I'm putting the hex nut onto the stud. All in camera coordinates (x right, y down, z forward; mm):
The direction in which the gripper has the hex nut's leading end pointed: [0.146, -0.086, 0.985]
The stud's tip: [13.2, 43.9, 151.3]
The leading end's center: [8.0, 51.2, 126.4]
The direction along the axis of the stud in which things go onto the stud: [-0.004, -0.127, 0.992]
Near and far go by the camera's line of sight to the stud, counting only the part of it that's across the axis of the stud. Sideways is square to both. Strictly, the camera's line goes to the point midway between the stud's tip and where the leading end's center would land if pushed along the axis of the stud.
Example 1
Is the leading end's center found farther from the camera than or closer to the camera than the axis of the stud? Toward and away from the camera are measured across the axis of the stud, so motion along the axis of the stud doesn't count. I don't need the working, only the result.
farther

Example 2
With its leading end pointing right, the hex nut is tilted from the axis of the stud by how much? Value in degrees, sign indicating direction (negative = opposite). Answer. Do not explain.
8

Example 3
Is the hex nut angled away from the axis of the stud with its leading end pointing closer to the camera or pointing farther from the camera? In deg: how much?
farther, 4°

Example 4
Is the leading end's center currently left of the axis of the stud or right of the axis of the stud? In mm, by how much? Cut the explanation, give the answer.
left, 5.9 mm
